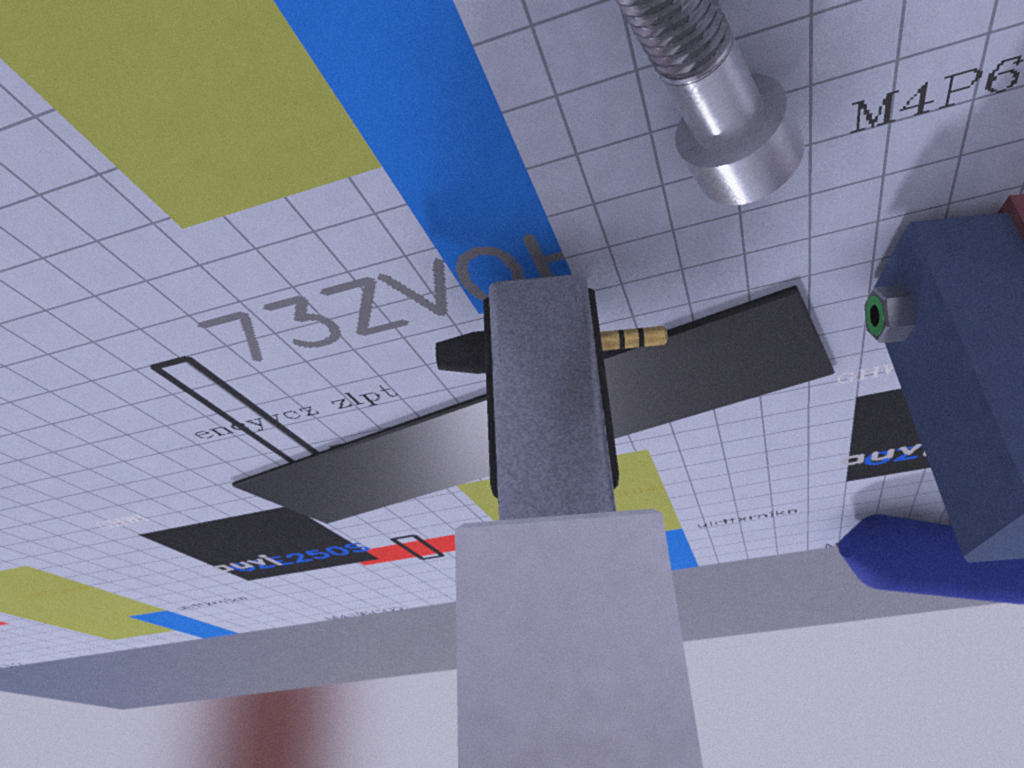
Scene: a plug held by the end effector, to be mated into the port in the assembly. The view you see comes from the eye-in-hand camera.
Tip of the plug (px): (666, 335)
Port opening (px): (874, 315)
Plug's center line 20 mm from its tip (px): (556, 345)
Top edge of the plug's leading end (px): (665, 328)
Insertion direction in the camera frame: [1.00, -0.09, -0.04]
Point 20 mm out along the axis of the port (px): (762, 325)
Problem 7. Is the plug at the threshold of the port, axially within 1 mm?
No
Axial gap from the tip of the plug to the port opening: 37.3 mm
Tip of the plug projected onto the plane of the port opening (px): (874, 316)
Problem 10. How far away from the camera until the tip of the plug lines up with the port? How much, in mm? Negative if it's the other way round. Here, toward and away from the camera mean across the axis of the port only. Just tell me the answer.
-0.1
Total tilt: 0°
